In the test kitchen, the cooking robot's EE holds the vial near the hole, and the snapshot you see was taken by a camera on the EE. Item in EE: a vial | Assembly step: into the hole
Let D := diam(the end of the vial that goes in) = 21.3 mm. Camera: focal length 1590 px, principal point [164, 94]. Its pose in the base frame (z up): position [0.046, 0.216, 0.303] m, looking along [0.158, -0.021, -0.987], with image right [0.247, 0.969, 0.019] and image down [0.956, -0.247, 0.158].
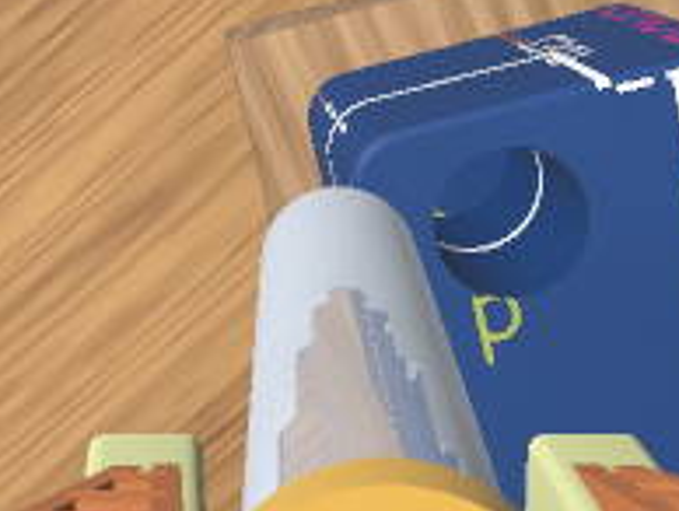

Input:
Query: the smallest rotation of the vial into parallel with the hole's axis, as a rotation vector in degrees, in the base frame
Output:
[-5, 3, 0]
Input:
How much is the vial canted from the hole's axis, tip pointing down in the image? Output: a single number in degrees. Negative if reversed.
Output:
1.5
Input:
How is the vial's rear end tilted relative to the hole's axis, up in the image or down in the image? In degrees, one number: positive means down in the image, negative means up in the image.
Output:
-1.5
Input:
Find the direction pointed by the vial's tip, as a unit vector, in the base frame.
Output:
[0.05, 0.09, -0.99]
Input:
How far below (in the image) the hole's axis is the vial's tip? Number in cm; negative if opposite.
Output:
0.26
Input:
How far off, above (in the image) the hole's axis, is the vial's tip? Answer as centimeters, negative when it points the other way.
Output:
-0.26
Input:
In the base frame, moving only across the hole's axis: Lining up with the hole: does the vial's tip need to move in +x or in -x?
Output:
+x
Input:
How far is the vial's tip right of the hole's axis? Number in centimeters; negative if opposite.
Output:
-2.64
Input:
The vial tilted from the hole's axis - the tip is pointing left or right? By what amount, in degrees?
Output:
Right, 5.5 degrees
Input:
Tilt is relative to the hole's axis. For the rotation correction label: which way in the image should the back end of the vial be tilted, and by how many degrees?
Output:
Right, 5.5°
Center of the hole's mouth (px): [511, 223]
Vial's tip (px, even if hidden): [338, 261]
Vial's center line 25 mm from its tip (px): [345, 309]
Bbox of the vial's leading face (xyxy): [269, 193, 408, 328]
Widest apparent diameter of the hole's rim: 157 px
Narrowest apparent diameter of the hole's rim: 149 px
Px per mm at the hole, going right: 6.9
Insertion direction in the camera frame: [-0.02, -0.16, 0.99]
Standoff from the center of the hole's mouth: 1.10 cm
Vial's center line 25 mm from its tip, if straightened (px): [364, 314]
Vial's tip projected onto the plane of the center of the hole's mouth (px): [329, 241]
